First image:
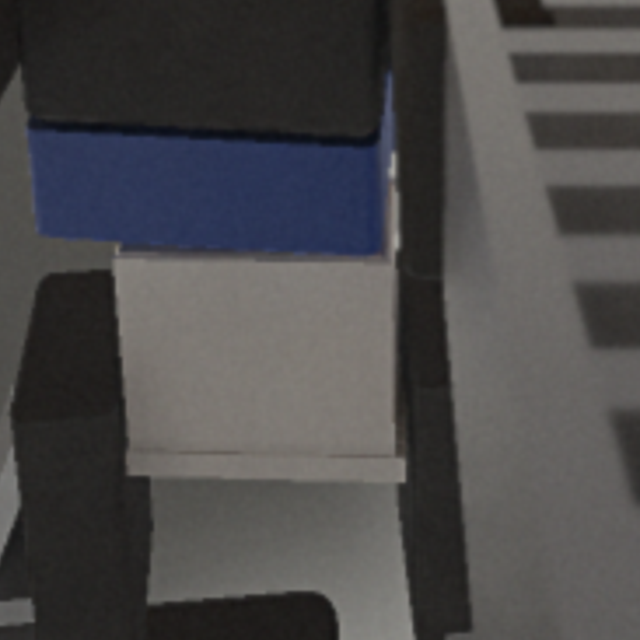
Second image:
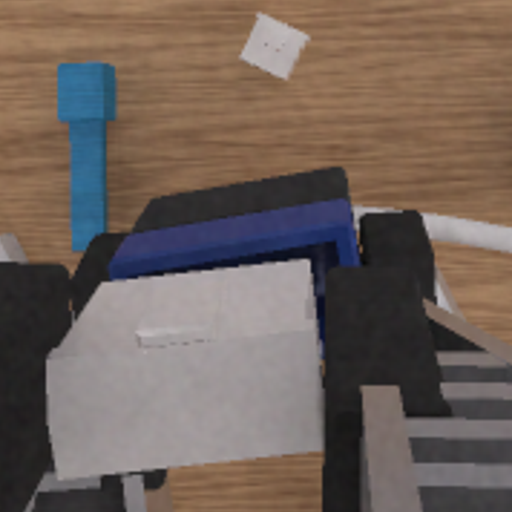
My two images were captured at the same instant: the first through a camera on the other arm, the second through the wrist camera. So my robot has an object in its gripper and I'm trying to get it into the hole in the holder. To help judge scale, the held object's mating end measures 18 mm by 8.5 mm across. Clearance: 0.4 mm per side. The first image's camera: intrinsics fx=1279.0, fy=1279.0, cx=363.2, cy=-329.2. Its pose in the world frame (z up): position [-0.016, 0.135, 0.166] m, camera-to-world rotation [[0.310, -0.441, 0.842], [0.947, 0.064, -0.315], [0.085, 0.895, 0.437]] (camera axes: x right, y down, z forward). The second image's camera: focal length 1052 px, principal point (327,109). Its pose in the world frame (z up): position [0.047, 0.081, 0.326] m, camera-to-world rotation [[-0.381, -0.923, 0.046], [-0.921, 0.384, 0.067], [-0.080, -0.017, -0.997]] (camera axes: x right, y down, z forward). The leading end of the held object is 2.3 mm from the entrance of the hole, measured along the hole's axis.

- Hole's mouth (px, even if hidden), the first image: (223,185)
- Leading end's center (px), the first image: (259,212)
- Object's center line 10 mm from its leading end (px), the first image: (265,334)
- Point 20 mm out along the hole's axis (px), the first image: (235,426)
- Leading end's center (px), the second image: (212,316)
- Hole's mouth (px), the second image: (240,307)
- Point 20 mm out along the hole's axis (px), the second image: (220,405)
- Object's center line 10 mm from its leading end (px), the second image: (198,362)
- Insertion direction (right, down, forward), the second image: [-0.01, -0.16, 0.99]
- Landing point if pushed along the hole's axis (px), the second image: (214,307)
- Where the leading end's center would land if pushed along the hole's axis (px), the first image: (258,183)

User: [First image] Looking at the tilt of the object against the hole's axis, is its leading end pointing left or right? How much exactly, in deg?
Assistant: 1° left

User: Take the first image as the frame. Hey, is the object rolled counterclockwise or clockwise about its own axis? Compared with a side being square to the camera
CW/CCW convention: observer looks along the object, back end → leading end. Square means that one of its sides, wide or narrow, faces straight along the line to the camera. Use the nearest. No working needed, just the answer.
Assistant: Counterclockwise

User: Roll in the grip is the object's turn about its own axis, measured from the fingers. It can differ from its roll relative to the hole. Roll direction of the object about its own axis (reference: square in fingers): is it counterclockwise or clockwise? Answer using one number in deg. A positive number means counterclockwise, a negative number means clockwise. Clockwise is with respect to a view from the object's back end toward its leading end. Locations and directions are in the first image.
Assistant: 8

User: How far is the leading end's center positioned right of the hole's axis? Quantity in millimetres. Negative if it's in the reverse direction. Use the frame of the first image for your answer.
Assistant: 2.3

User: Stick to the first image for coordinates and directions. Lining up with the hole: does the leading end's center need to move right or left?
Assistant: Left
